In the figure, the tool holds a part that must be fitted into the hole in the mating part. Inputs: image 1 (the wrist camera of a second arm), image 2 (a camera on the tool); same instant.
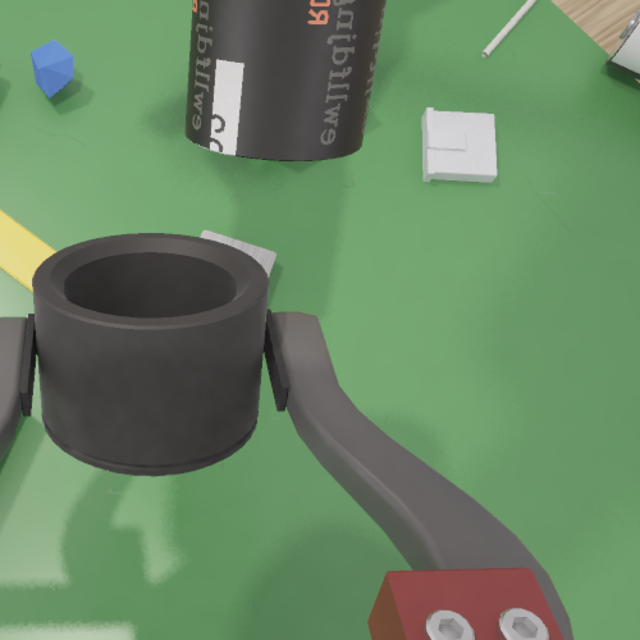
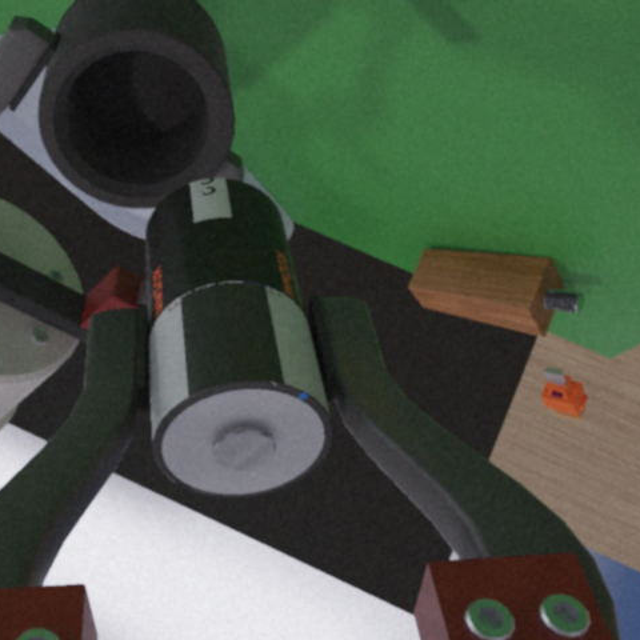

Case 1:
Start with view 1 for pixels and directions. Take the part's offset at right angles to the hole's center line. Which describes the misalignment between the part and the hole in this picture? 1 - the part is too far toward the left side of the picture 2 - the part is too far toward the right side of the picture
2

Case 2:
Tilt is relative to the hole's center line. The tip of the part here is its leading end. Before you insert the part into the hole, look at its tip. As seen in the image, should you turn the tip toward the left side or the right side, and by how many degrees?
The right side, 2 degrees

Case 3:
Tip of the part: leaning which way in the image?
Left
